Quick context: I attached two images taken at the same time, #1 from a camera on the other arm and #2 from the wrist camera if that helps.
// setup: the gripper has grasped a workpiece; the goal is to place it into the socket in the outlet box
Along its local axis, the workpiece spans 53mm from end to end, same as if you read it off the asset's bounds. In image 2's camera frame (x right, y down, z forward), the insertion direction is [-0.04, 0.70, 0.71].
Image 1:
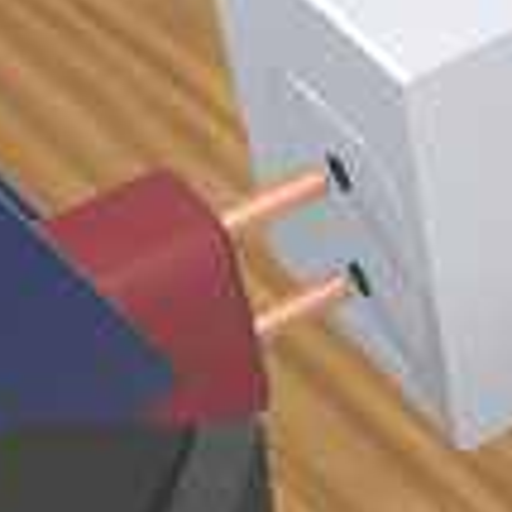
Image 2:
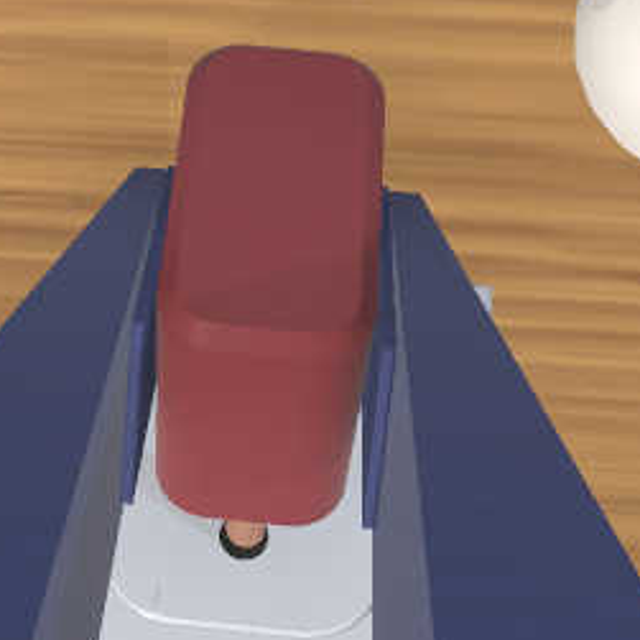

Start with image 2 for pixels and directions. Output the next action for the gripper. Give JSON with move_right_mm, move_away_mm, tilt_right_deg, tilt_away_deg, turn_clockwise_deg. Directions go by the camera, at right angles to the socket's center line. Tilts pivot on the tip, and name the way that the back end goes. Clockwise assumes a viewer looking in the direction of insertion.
{"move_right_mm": -0.1, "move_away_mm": 0.4, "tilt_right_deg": 0, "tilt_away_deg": 0, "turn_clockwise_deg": 0}
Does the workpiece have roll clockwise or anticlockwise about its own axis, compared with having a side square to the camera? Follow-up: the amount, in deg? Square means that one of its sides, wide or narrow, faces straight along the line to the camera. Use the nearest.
0°
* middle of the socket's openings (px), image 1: [349, 227]
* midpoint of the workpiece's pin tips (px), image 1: [334, 232]
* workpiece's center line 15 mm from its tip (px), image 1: [238, 279]
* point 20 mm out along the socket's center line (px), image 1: [222, 291]
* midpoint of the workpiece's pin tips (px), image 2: [252, 451]
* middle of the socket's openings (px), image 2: [251, 457]
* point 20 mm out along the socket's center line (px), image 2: [259, 370]
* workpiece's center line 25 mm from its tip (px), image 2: [263, 338]
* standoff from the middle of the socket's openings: 2.3 mm
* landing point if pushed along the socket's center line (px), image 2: [251, 460]
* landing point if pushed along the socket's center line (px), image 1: [348, 224]
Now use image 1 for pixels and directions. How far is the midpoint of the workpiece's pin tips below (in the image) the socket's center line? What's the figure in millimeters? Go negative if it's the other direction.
-0.4
